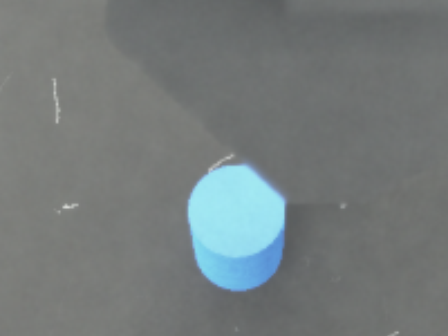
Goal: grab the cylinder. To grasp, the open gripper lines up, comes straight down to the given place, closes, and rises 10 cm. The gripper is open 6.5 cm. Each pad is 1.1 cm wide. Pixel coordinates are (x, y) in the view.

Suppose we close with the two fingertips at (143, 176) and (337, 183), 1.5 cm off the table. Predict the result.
It slips out as the fingers close.
